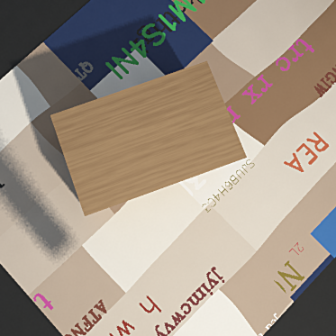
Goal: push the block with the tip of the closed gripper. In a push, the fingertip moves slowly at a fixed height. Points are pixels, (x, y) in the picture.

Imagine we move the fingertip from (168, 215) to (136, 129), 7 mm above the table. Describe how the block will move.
It slides along with almost no turn.

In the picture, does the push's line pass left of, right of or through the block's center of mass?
Through it

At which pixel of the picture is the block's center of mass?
(143, 140)

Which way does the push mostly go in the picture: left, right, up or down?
up
